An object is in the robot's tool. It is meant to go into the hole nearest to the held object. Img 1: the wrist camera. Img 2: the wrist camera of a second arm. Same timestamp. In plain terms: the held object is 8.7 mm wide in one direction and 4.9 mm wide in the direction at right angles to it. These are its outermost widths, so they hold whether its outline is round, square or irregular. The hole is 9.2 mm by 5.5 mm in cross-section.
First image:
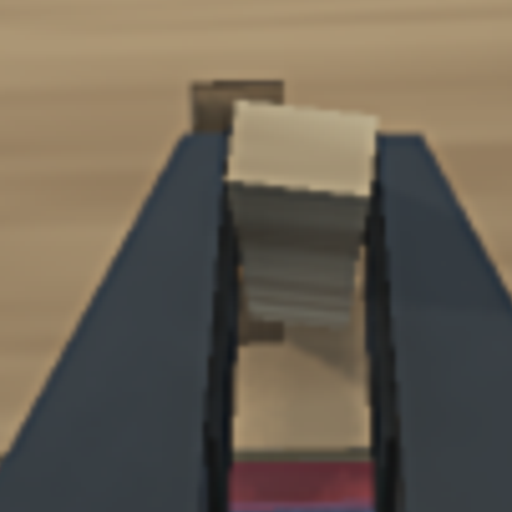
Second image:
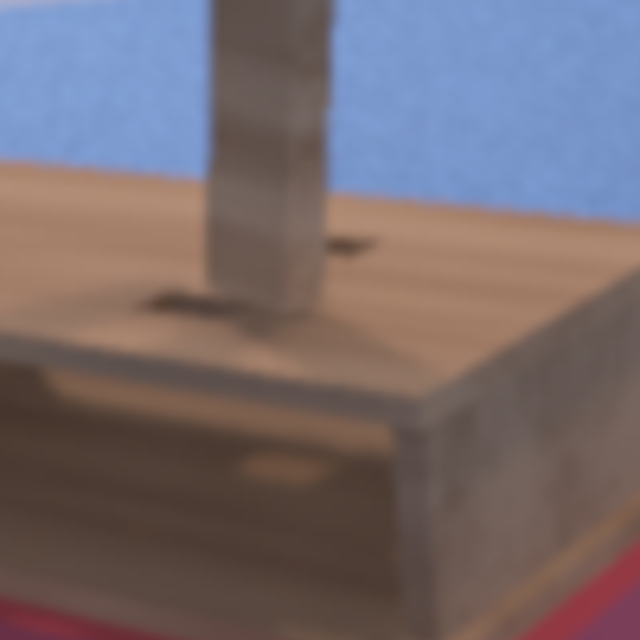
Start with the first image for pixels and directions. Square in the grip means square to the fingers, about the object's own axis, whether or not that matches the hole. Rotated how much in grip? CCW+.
-6°
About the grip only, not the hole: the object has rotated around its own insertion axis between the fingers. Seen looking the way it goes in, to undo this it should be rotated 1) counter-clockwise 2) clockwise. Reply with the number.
1
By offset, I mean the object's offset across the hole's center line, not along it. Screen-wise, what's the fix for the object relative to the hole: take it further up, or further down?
Take it further down on the screen.
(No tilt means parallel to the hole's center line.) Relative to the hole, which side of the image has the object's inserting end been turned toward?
Left
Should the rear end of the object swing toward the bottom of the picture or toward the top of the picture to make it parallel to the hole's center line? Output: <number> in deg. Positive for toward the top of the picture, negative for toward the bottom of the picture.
-1
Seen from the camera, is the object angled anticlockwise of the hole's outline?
No
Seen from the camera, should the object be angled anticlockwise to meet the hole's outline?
Yes
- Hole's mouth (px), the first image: [234, 314]
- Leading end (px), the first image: [302, 296]
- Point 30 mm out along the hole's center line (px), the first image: [175, 269]
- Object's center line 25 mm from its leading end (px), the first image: [302, 251]
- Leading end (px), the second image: [264, 293]
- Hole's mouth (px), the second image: [193, 305]
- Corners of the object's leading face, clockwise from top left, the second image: [204, 286], [245, 273], [324, 299], [283, 314]
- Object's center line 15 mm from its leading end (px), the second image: [268, 113]
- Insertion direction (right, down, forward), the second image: [0.06, 0.94, 0.35]
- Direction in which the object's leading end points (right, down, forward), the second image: [-0.05, 0.92, 0.40]
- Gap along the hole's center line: 1 mm
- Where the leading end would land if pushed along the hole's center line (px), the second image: [265, 309]
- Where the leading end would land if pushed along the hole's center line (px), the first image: [304, 298]
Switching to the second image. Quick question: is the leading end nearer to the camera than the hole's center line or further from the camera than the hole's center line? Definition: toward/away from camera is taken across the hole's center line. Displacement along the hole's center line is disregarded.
Nearer
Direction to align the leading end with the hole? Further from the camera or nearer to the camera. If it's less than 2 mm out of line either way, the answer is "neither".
Further
